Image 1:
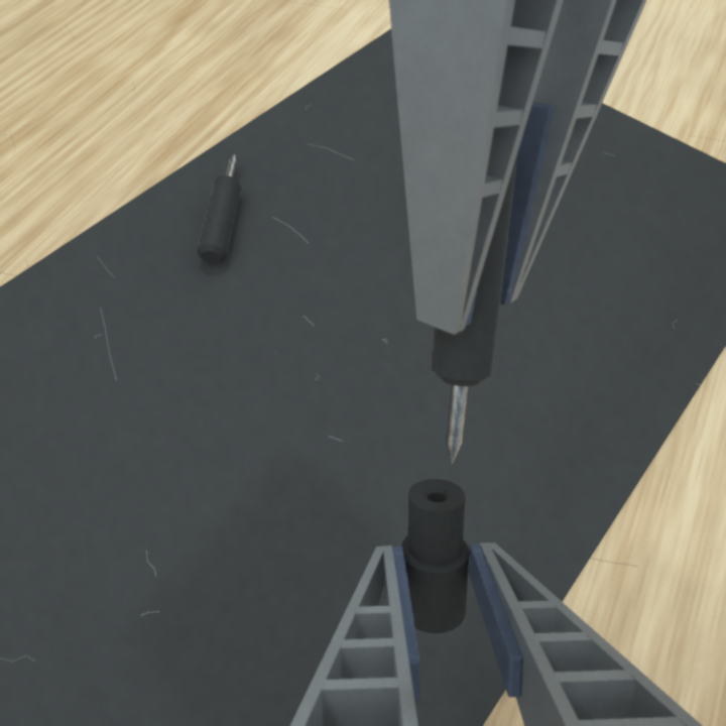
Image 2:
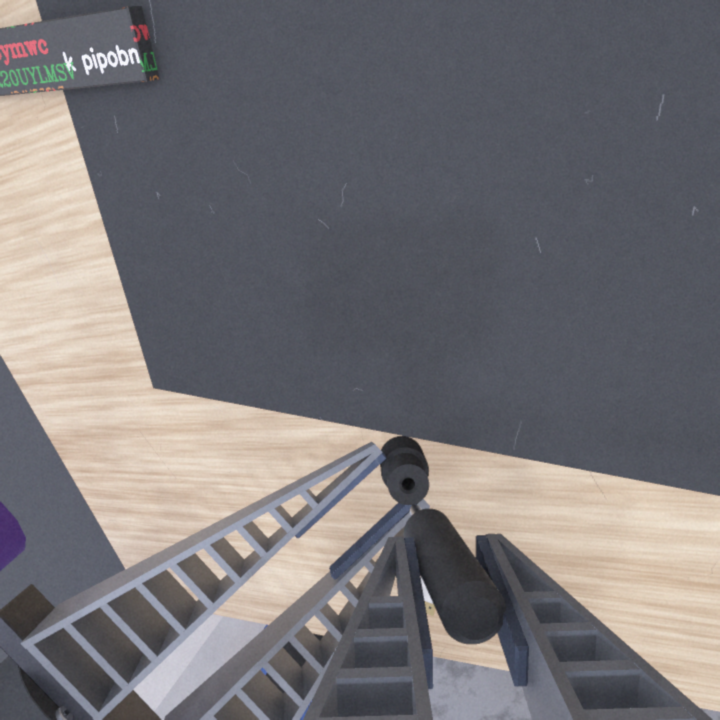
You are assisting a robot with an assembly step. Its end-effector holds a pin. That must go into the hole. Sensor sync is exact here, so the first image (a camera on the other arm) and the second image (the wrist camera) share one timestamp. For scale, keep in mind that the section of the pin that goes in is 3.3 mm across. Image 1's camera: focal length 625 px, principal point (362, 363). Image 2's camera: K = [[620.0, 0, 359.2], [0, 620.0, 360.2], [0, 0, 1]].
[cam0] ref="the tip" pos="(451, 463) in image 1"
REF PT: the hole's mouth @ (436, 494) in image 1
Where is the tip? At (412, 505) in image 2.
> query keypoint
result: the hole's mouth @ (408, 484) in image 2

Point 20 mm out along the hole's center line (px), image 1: (439, 411)
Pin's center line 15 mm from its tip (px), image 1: (458, 395)
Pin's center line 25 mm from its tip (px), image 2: (432, 539)
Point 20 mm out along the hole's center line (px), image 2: (414, 507)
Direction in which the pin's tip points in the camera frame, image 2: [-0.10, -0.09, 0.99]
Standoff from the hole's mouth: 8.7 mm
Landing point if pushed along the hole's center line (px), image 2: (410, 495)
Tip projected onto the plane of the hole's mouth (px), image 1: (450, 499)
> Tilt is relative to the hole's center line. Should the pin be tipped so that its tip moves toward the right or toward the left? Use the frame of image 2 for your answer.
Its tip should move toward the right.
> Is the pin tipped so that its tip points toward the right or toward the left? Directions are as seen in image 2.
Its tip points toward the left.
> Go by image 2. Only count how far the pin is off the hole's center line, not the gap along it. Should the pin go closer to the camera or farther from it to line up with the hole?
Closer
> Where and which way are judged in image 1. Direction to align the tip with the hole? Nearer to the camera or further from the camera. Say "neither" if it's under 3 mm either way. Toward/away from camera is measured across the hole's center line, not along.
neither
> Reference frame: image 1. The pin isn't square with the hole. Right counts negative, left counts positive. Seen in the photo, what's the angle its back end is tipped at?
-3°
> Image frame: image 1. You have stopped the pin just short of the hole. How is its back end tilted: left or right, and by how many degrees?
Right, 3°
